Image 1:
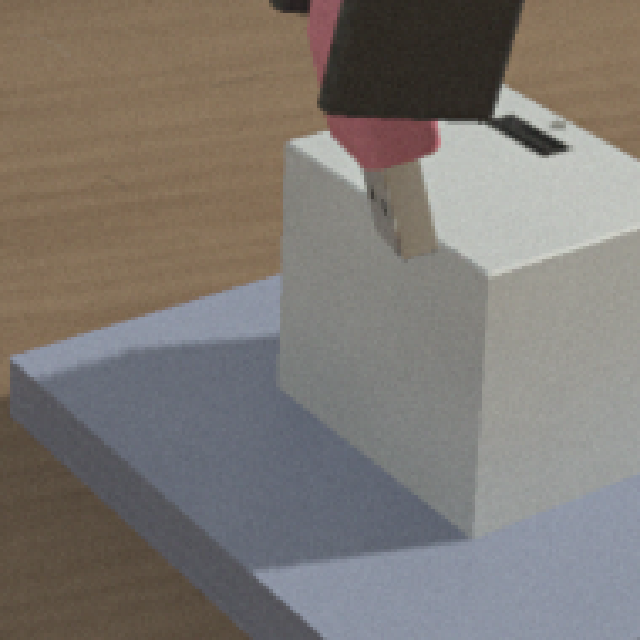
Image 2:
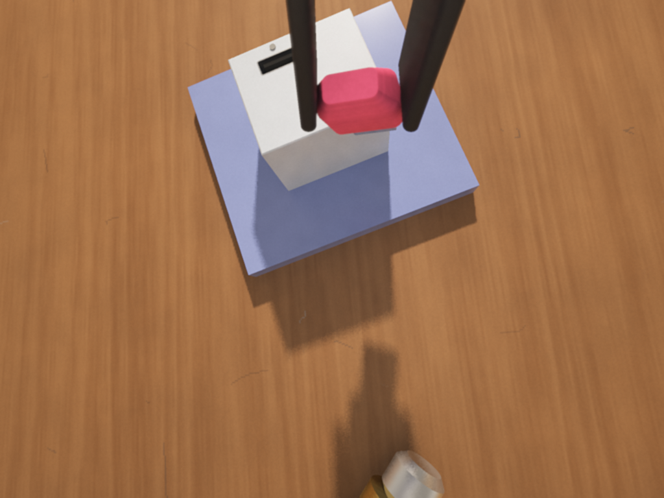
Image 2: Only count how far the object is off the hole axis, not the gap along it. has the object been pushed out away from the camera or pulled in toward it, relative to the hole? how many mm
pulled in toward the camera, 30.3 mm

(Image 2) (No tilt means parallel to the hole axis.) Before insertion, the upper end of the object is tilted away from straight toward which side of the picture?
Left

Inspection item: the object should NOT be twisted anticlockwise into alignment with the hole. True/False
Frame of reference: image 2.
False

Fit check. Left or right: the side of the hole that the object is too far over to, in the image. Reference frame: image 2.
Right

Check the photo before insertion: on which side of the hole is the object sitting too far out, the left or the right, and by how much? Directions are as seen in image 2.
The right, 23.4 mm

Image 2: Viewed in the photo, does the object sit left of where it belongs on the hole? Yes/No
No

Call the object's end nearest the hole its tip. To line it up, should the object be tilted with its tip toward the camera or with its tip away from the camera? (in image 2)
Tilt it 10° with its tip toward the camera.

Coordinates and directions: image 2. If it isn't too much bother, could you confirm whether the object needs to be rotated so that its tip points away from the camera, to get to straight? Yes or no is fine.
No
